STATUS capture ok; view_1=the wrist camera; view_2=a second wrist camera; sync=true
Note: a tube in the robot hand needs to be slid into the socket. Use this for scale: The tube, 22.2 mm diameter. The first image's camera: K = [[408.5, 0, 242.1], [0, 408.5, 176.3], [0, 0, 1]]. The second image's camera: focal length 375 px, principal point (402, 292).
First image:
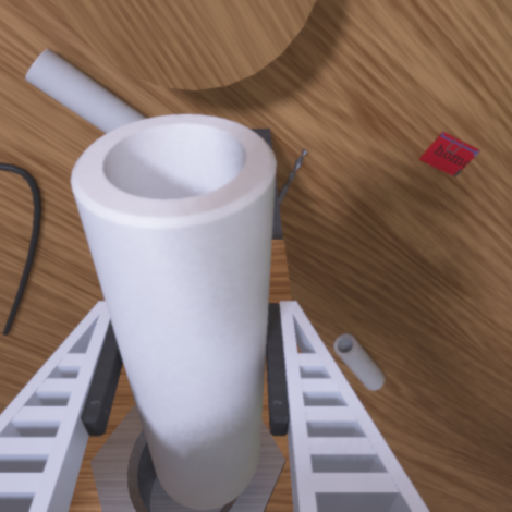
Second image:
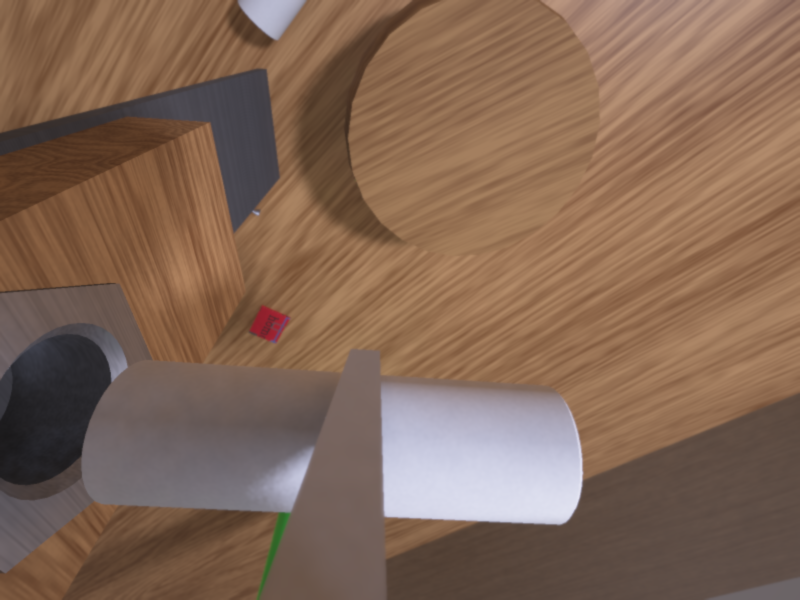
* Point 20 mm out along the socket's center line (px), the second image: (200, 410)
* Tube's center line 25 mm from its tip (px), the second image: (287, 436)
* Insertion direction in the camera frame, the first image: [0.03, 0.82, 0.57]
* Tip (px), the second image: (135, 427)
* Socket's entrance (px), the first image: (187, 460)
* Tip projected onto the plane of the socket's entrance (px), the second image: (84, 426)
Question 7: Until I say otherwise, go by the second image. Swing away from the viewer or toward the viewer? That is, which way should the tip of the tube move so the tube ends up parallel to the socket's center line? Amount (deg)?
1.1° away
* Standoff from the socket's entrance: 8.2 mm
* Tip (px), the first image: (207, 444)
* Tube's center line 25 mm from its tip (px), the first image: (200, 379)
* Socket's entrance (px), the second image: (71, 405)
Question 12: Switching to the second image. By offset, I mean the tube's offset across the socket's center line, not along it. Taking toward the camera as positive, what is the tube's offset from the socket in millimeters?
-4.0 mm
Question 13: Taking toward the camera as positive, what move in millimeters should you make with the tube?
4.0 mm
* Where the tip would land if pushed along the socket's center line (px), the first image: (210, 461)
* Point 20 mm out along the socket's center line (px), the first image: (176, 416)
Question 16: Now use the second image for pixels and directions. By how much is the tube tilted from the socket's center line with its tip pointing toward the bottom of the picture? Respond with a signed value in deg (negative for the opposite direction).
-1.1
